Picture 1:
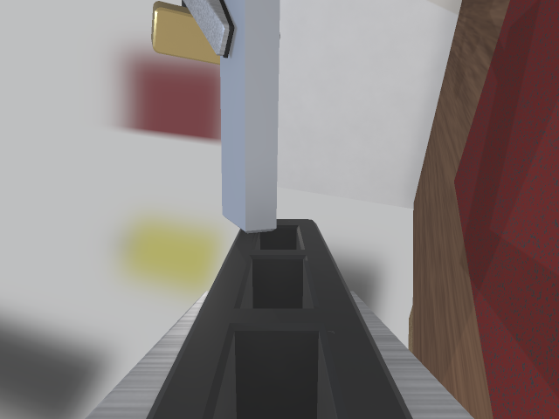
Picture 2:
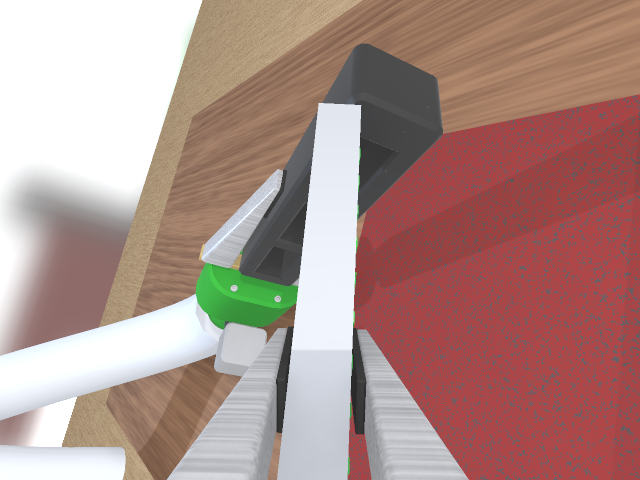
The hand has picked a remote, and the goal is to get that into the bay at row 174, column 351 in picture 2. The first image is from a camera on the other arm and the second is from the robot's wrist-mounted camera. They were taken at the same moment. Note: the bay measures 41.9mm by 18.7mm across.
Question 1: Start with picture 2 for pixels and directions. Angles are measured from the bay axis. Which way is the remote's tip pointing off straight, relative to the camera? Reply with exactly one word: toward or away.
toward

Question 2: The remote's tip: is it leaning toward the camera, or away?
toward

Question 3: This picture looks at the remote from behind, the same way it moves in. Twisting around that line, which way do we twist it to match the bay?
Clockwise.

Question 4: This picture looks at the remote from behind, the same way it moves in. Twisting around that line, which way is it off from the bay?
Counterclockwise.

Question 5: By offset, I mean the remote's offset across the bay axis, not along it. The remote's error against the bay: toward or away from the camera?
Toward

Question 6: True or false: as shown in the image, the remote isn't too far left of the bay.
False

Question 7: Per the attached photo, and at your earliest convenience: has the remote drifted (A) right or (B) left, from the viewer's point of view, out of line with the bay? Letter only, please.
B
